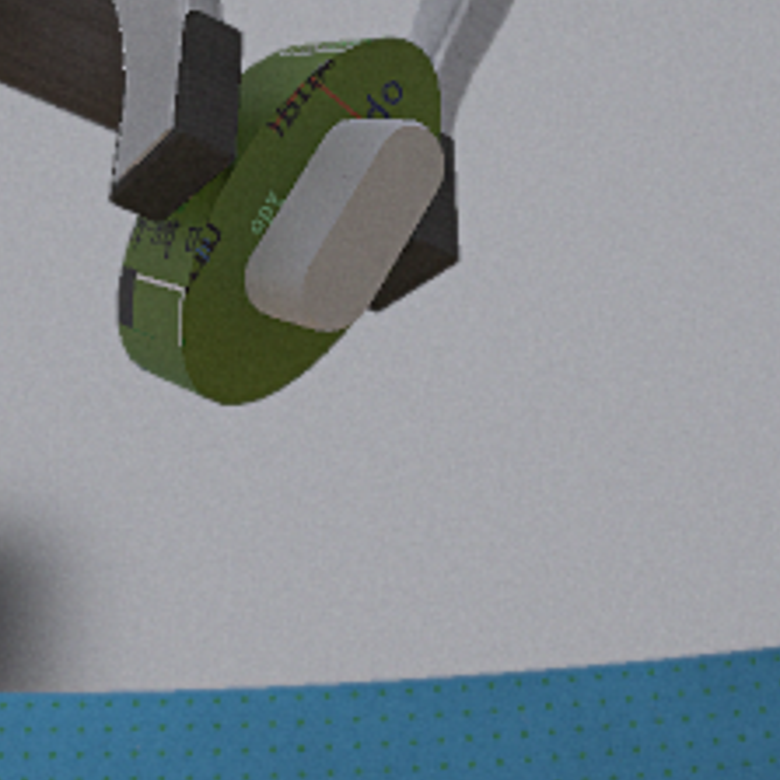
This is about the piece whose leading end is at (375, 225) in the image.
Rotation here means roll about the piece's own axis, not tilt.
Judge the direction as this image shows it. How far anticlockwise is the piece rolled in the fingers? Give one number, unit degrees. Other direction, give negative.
-13
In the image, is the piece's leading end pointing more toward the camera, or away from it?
toward
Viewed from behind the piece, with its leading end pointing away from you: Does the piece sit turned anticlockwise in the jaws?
yes
